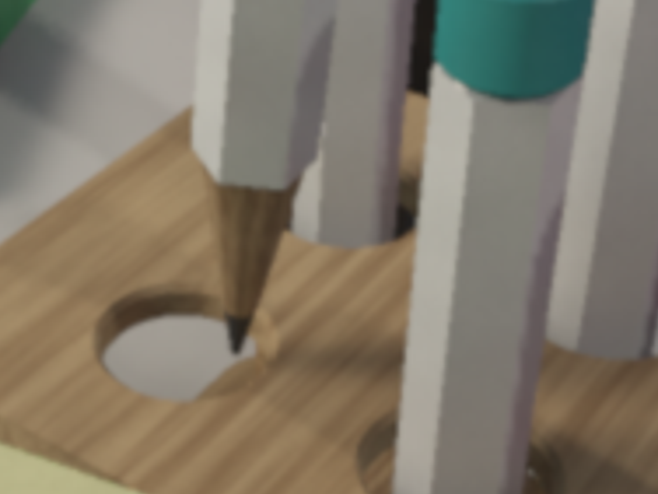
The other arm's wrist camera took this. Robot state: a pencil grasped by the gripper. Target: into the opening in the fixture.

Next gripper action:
Tilt the pencil's tail end 3° left and 5° away from the camera, pivoting on its lower end. Shift the pencil 4.6 mm left and 2.5 mm away from the camera. Then guide it straight in.
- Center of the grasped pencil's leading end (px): [235, 351]
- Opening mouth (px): [185, 338]
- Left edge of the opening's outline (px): [100, 336]
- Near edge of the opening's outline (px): [183, 395]
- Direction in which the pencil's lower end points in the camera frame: [-0.01, 0.80, 0.60]
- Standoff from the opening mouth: 0.8 mm
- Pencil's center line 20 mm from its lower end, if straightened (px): [240, 165]
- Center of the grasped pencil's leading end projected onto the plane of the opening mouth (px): [235, 357]
